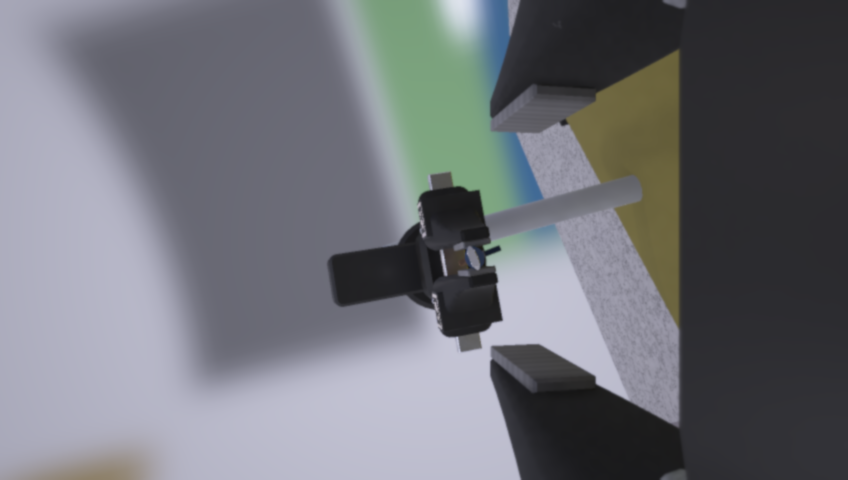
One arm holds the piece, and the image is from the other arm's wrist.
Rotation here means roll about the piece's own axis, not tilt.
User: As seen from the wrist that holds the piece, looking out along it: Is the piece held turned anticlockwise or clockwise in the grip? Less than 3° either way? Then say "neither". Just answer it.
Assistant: clockwise
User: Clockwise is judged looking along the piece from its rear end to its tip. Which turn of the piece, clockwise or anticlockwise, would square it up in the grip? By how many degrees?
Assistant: anticlockwise, 12°
